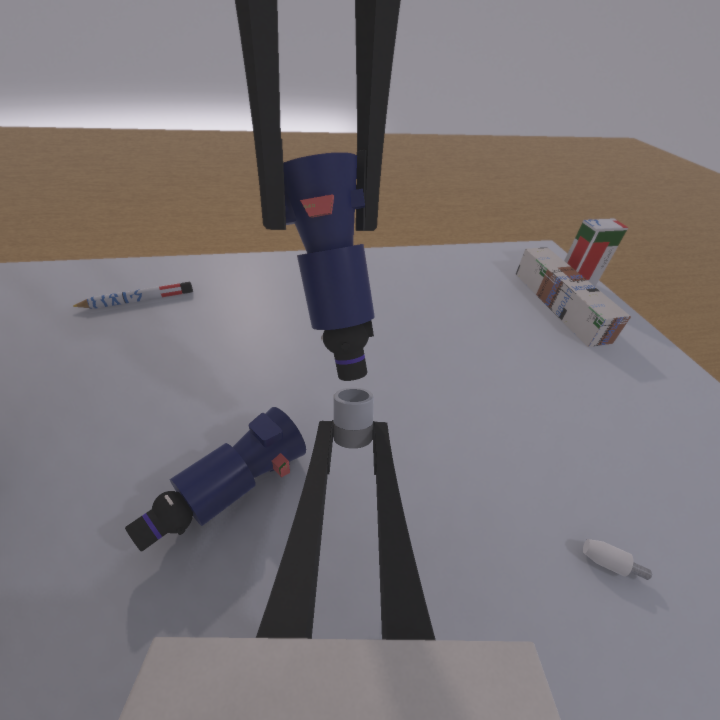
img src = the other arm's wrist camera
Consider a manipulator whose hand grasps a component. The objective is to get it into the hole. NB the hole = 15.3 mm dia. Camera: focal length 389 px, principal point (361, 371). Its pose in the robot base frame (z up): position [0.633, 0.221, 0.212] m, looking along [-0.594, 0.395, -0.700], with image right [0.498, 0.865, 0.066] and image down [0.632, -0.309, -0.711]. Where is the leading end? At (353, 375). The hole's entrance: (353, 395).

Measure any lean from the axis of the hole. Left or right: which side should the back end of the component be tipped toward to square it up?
Right
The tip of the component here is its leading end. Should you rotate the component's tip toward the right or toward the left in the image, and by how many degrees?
Toward the left, 11°
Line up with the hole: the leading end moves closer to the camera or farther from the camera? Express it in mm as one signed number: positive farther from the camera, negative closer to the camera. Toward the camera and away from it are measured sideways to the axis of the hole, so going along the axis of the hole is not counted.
-2
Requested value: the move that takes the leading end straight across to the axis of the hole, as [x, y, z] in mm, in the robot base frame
[1.5, -0.3, 0.7]
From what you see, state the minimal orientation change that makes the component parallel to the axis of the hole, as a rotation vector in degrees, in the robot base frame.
[-7, 7, -4]
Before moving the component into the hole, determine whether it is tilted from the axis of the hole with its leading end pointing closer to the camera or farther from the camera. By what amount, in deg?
Closer, 2°
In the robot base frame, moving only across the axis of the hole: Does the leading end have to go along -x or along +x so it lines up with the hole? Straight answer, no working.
+x
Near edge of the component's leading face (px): (352, 380)
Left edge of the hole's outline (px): (338, 395)
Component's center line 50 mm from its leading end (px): (334, 270)
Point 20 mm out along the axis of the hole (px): (354, 356)
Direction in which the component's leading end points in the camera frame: [0.16, 0.94, 0.31]
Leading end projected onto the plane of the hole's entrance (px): (352, 393)
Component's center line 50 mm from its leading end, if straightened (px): (354, 269)
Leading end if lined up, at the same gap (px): (354, 376)
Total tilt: 11°
